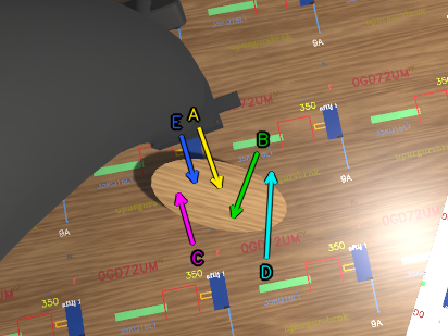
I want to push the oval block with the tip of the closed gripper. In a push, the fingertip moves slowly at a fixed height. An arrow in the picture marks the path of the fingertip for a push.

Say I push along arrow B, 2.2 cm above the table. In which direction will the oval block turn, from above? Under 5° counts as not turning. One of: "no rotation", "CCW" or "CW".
CW
